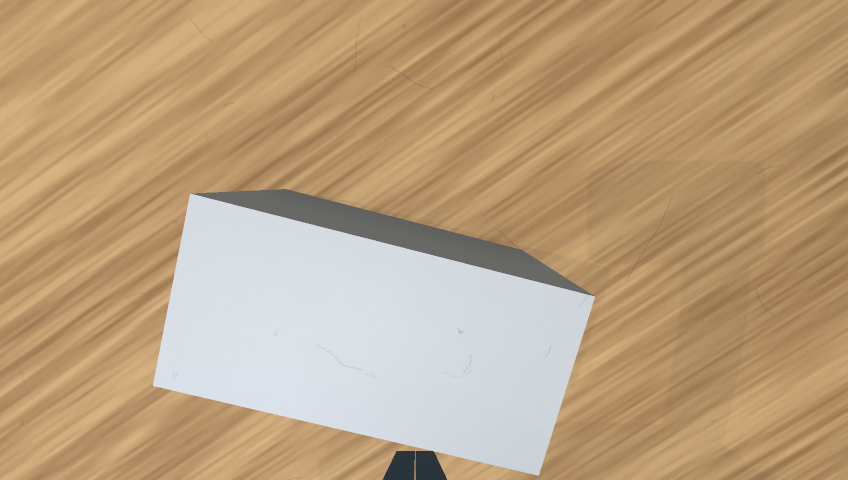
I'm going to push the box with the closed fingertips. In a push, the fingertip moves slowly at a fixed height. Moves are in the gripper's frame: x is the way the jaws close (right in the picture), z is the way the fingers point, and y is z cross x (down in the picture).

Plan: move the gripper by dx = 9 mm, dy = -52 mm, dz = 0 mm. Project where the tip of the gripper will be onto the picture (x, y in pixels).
(448, 284)

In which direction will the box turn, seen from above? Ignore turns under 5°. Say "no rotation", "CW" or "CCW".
CCW
